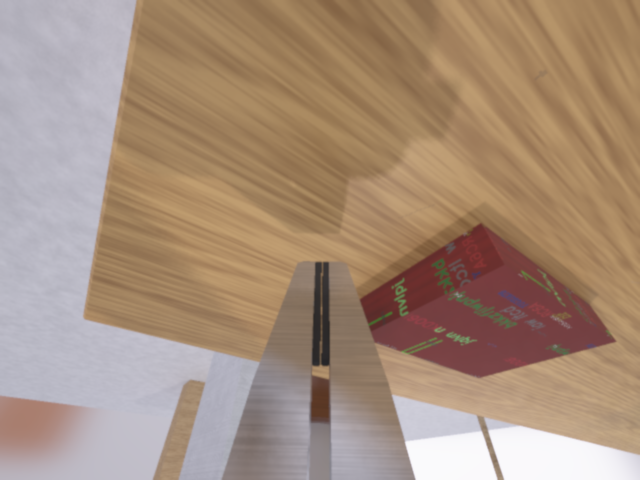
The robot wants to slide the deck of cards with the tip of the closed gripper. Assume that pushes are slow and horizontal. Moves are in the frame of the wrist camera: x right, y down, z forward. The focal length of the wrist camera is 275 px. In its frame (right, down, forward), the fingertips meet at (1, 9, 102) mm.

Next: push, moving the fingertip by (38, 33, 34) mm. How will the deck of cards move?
It slides, and turns counterclockwise by about 15° (seen from above).

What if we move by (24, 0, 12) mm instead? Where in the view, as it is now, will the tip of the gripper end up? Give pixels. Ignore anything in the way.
(378, 262)

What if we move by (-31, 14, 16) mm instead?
(251, 294)
